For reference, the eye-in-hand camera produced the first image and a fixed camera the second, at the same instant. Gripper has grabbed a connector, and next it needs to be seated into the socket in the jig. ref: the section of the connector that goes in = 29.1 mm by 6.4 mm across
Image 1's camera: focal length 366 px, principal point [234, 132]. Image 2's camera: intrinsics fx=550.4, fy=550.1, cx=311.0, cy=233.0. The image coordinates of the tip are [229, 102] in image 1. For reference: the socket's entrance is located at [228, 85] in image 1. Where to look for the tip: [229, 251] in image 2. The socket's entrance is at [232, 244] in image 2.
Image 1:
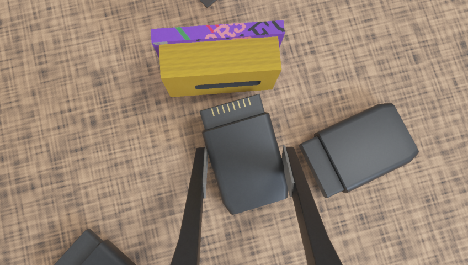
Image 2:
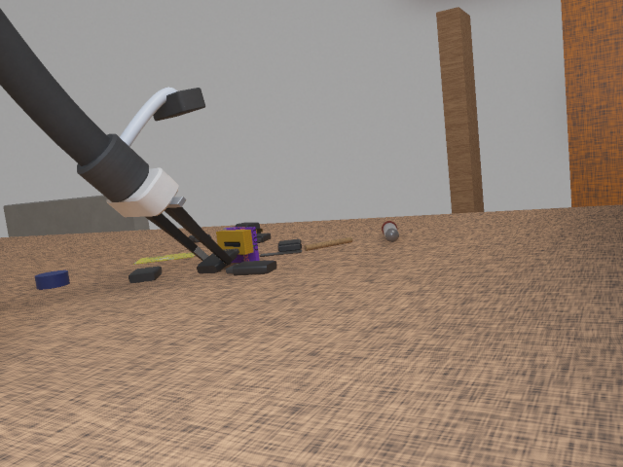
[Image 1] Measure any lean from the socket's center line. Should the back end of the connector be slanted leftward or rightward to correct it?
It should be slanted leftward.

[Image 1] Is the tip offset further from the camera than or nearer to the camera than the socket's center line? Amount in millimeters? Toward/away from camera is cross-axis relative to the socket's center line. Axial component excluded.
Further, 8 mm

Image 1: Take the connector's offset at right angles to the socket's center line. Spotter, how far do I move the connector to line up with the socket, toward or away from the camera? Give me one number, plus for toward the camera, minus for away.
+8 mm

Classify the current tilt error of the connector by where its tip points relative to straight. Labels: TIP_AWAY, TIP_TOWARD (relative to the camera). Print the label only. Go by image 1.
TIP_TOWARD

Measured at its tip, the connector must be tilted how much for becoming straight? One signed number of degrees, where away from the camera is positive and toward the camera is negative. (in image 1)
+15°

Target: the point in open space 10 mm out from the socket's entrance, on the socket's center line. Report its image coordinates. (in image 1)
[229, 106]

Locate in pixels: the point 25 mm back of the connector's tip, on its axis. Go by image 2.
[218, 260]

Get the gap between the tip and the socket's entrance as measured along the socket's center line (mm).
6 mm

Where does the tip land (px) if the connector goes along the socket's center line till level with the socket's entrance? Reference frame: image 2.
[233, 250]

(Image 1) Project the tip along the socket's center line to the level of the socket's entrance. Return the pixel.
[228, 90]

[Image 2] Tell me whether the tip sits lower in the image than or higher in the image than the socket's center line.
Lower

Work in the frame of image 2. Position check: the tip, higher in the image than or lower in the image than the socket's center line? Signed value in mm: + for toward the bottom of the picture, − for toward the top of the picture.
+8
